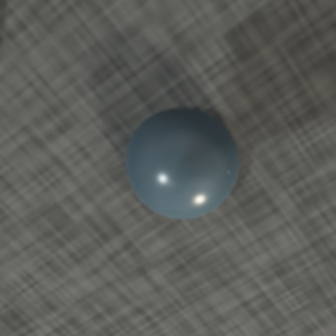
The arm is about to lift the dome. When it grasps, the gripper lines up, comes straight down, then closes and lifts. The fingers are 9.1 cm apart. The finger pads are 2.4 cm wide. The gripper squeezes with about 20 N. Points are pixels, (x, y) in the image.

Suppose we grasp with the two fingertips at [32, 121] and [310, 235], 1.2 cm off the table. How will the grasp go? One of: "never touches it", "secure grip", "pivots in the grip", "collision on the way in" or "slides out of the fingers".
slides out of the fingers
